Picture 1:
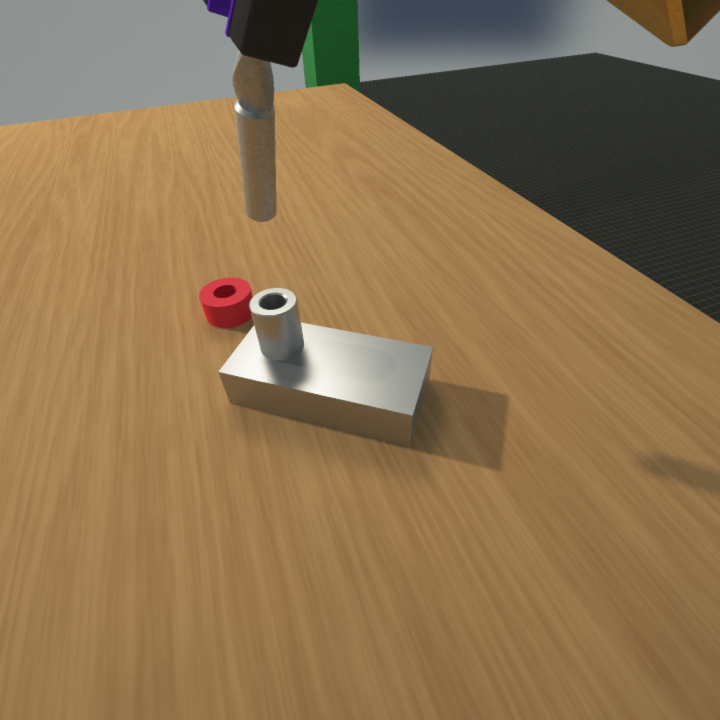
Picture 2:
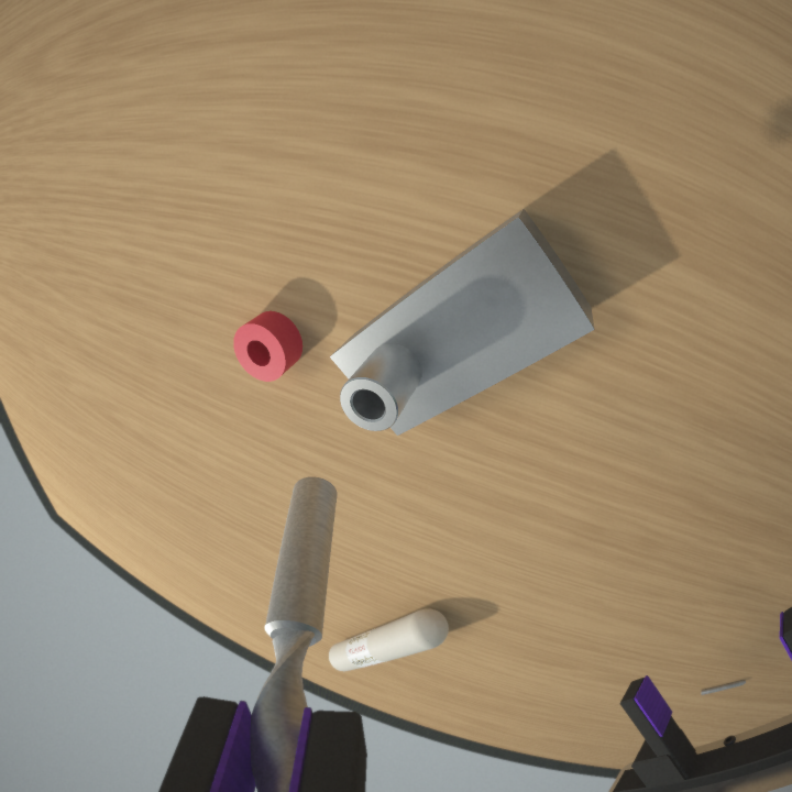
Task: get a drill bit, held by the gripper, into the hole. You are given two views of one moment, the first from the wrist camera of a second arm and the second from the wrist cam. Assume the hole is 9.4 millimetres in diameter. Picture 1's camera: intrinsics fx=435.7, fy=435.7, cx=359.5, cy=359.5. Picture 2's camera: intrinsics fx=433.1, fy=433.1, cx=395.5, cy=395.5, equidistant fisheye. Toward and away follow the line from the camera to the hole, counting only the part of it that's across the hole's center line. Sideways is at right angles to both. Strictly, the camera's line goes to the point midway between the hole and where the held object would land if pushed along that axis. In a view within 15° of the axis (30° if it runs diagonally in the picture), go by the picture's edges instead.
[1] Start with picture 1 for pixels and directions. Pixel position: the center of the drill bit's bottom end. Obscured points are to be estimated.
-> (261, 212)

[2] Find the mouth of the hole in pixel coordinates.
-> (273, 301)

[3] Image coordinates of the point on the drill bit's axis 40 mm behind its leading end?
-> (252, 74)

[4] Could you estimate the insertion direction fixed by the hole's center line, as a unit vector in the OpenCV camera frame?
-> [0.03, 0.72, 0.69]

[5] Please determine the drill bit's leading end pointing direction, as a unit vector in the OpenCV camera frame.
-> [-0.15, 0.46, 0.87]

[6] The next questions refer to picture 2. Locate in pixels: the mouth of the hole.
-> (367, 406)

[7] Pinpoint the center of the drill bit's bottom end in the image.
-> (315, 489)

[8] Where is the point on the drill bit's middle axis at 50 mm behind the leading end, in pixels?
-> (280, 736)

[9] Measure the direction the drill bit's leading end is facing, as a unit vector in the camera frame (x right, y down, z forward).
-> [-0.02, -0.54, 0.84]

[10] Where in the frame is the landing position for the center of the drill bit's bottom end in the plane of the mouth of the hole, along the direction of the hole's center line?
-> (376, 403)

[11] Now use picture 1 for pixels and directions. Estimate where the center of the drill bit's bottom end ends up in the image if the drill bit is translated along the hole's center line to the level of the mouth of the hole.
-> (279, 303)

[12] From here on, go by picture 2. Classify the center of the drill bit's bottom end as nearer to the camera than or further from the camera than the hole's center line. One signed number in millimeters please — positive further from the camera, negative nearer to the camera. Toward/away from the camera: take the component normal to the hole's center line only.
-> -2.4

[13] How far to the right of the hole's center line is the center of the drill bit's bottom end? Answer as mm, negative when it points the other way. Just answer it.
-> +1.6

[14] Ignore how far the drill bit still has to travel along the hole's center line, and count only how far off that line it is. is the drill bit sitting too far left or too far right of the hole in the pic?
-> too far right

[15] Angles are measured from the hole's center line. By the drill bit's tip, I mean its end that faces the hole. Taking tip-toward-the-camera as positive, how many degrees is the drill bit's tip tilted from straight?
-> -11 degrees

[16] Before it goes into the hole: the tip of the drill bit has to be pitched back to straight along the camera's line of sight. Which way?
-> Toward the lens

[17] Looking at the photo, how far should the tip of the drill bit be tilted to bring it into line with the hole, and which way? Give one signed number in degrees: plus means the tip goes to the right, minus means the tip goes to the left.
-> 18°

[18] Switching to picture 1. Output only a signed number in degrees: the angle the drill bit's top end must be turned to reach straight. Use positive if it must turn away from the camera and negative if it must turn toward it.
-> 20

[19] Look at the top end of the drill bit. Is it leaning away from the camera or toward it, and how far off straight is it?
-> Toward the camera, 20 degrees
